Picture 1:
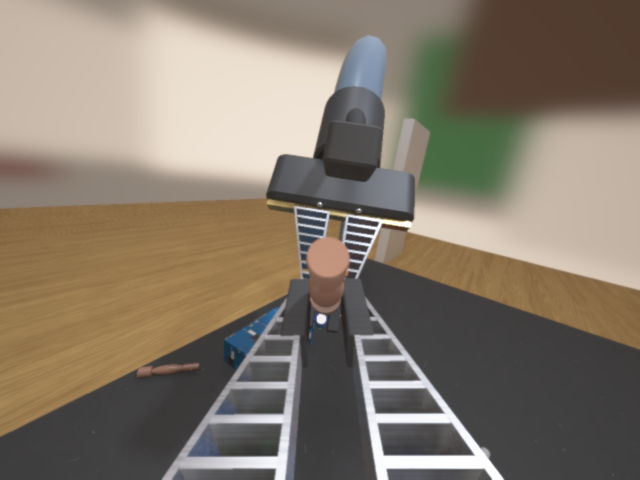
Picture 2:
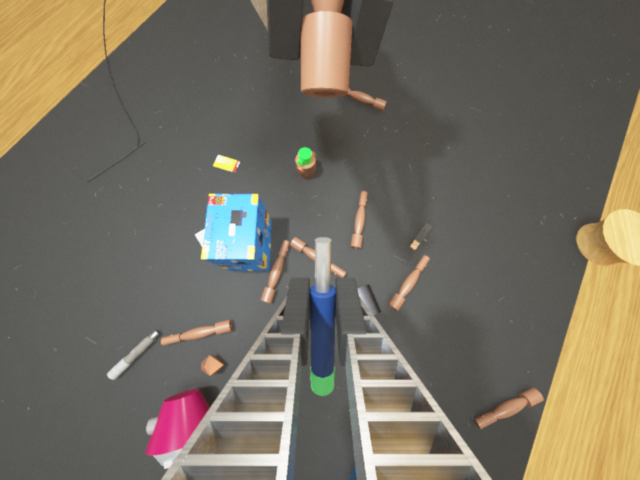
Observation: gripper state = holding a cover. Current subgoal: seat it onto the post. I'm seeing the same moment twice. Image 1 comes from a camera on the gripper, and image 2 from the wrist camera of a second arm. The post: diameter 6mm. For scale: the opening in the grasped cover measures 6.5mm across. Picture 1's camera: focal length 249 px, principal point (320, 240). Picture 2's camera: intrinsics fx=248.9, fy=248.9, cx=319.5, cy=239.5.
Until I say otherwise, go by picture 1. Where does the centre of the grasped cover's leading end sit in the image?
(325, 300)

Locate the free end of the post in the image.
(321, 318)

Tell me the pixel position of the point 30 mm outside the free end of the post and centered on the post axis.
(322, 316)

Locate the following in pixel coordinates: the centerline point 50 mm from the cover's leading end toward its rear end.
(326, 280)

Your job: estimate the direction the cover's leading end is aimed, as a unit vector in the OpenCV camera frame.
[0.01, 0.35, 0.94]

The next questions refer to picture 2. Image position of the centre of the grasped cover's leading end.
(324, 93)

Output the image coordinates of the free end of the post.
(323, 240)

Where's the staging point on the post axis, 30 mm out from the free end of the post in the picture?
(323, 153)

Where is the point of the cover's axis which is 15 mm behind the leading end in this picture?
(326, 25)

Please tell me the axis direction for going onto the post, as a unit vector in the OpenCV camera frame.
[0.00, 0.93, 0.36]

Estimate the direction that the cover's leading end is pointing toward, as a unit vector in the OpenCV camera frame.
[-0.03, 0.93, 0.37]

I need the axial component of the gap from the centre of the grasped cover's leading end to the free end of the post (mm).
45.7 mm

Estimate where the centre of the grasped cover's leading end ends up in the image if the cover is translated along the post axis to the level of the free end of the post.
(323, 246)

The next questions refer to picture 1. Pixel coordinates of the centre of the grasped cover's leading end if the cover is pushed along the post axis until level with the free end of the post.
(322, 308)

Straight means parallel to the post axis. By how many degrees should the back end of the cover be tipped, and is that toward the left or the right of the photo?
2°, toward the right.

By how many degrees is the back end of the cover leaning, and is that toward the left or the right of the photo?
2°, toward the left.

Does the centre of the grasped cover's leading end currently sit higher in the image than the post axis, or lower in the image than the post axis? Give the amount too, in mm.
Higher, 6.2 mm

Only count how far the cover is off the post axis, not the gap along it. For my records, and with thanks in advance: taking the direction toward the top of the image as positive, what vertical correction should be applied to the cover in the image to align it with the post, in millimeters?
-6.2 mm

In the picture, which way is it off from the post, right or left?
right
